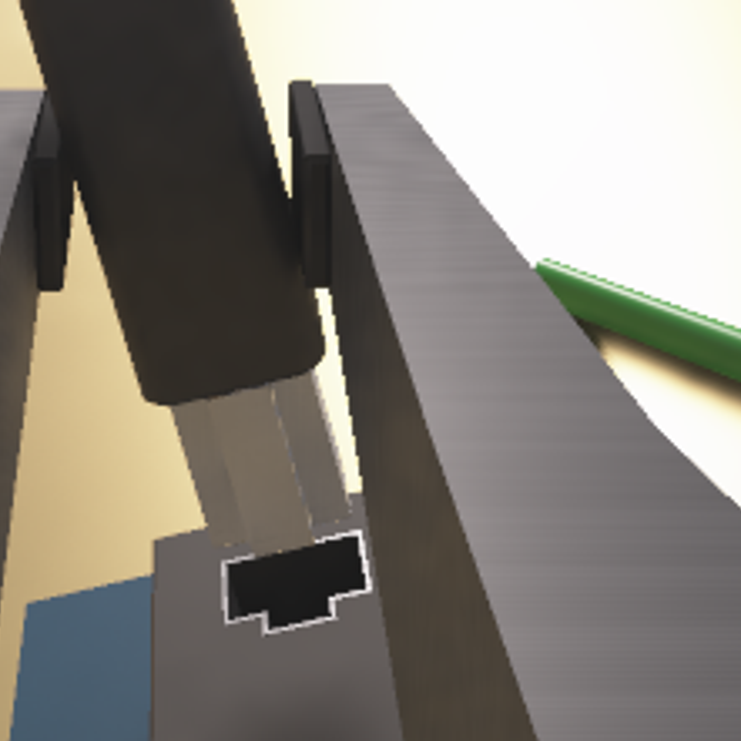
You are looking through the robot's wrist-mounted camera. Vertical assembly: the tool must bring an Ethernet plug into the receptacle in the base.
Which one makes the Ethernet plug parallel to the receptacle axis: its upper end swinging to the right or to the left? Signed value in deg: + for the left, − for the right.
0.3
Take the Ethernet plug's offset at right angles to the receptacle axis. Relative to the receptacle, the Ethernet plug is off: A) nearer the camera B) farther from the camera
A
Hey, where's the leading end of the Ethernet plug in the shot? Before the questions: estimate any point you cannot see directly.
[280, 509]
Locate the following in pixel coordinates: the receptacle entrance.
[294, 576]
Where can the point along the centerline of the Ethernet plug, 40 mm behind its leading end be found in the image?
[150, 71]
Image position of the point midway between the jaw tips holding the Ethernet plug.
[180, 139]
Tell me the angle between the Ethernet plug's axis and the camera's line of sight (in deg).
54.1°
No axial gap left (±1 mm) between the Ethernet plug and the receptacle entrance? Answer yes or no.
No
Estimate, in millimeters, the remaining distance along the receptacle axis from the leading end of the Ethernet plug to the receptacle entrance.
9.1 mm
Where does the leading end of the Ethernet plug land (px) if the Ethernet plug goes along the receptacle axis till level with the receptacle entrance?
[308, 600]
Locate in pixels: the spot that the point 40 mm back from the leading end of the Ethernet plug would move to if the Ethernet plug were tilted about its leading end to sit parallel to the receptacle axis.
[148, 72]
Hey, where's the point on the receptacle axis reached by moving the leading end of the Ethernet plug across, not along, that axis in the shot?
[267, 487]
